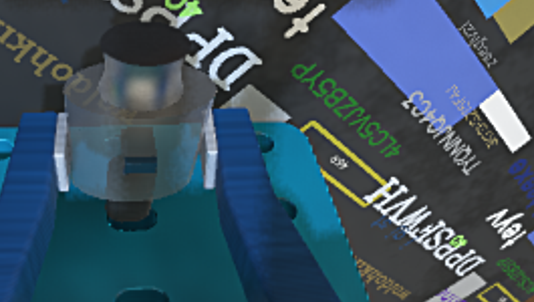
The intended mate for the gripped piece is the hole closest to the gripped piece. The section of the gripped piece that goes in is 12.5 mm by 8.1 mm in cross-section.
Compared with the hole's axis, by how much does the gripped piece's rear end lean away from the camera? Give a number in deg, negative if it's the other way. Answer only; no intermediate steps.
-7
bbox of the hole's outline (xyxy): [108, 205, 155, 230]

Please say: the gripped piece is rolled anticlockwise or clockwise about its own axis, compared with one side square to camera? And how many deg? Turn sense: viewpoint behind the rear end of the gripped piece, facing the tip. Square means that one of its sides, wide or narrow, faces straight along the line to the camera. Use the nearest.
anticlockwise, 10 deg
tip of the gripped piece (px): [127, 211]
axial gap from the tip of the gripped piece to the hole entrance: 0.36 cm
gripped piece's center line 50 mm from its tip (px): [141, 84]
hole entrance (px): [132, 217]
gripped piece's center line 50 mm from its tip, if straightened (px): [136, 67]

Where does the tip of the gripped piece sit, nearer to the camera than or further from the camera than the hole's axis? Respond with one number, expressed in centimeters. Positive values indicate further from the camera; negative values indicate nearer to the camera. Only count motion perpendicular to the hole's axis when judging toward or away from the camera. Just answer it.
-0.10
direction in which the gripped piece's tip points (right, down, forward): [-0.05, 0.71, 0.71]
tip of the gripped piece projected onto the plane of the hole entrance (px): [126, 219]

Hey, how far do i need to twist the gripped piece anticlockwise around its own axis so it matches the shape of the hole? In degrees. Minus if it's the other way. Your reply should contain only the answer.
-1
